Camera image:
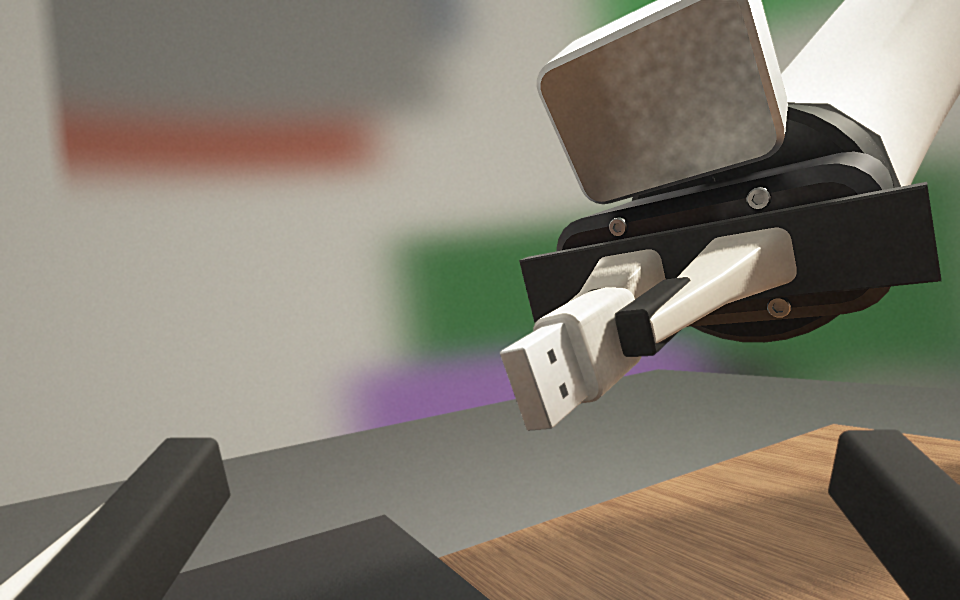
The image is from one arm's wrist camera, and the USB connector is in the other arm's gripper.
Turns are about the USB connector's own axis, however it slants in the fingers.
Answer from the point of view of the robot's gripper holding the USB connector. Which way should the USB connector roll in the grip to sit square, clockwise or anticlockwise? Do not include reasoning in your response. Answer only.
Anticlockwise
